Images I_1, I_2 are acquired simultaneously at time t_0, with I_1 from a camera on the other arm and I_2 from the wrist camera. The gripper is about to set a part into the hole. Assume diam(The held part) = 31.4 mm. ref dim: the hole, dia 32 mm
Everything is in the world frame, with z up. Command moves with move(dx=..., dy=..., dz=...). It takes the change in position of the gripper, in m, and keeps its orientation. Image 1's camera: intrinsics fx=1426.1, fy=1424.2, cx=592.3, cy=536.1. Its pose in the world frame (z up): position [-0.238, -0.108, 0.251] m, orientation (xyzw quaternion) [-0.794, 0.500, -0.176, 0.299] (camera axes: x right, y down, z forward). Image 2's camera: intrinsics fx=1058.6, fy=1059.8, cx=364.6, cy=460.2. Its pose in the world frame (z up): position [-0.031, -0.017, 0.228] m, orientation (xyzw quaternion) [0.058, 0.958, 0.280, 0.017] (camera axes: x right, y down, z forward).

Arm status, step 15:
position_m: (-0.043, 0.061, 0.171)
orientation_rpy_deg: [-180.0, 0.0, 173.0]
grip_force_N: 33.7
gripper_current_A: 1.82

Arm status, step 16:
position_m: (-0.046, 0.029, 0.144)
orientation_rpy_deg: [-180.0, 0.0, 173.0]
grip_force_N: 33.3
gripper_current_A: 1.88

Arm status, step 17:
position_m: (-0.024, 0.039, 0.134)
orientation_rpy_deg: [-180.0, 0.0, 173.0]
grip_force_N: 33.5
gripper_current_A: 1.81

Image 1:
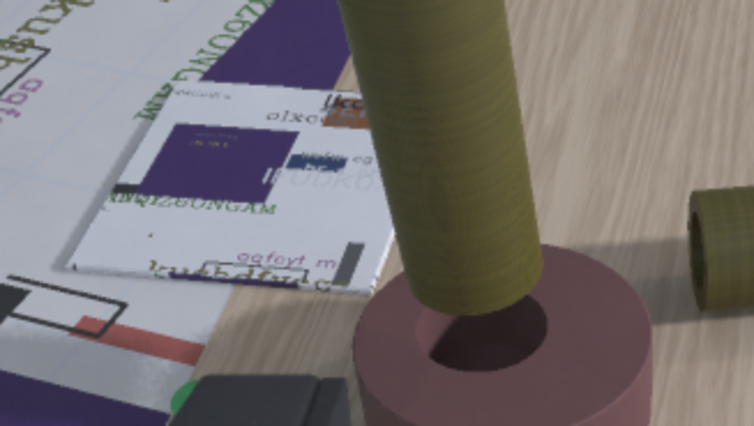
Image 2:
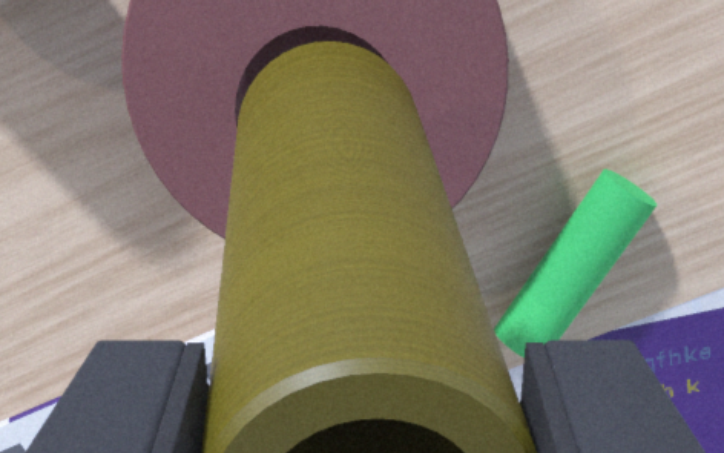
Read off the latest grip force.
33.5 N
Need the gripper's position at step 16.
(-0.046, 0.029, 0.144)
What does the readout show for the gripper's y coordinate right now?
0.039
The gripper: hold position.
move(dx=0.000, dy=0.000, dz=0.000)
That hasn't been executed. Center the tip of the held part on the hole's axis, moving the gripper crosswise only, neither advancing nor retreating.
move(dx=0.003, dy=0.001, dz=0.000)
